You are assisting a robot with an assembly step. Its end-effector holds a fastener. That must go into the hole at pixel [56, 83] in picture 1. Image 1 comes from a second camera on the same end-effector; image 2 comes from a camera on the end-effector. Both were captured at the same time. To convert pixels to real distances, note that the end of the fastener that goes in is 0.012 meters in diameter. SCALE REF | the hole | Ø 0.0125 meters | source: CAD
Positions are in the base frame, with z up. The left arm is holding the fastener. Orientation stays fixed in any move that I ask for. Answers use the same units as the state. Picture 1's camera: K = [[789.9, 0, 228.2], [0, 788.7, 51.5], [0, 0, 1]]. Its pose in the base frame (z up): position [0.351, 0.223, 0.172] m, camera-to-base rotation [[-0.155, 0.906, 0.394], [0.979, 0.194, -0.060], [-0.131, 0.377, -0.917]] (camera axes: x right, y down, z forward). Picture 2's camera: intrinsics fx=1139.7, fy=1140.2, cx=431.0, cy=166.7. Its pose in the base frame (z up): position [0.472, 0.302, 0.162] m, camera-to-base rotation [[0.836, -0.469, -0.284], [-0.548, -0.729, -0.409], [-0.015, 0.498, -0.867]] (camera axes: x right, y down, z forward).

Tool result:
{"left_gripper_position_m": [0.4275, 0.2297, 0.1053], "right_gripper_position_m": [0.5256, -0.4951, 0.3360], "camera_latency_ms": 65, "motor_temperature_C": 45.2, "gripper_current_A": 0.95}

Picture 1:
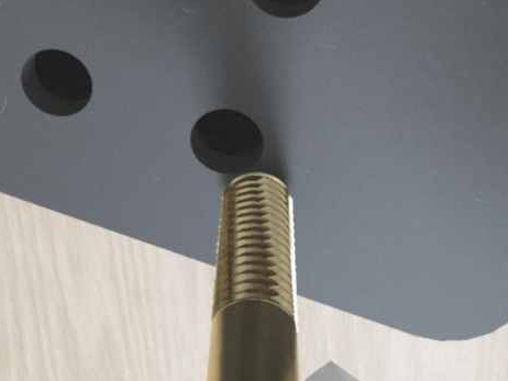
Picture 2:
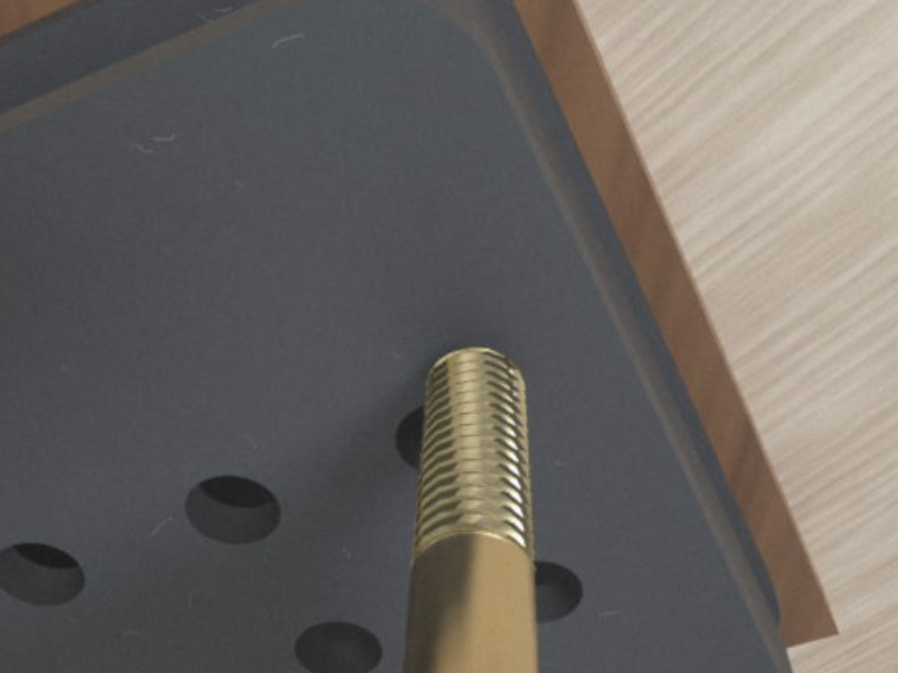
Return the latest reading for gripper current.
0.95 A

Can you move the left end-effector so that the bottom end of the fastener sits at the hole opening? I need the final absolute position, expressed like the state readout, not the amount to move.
[0.4143, 0.1929, 0.1033]
